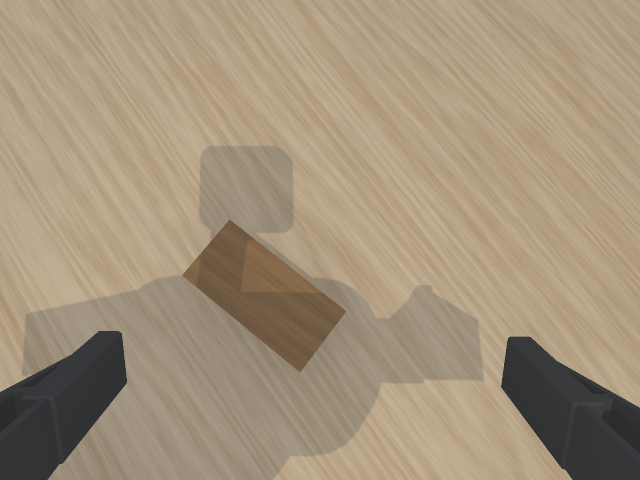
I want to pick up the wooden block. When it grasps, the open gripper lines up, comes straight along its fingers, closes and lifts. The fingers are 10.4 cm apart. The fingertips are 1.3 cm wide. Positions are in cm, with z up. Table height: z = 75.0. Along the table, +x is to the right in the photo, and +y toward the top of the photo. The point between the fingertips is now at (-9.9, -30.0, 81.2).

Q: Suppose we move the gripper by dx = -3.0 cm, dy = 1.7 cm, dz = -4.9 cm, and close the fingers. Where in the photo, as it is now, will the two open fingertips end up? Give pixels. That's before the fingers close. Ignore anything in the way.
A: (110, 302) and (369, 305)

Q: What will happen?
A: It's held firmly, and lifts cleanly.
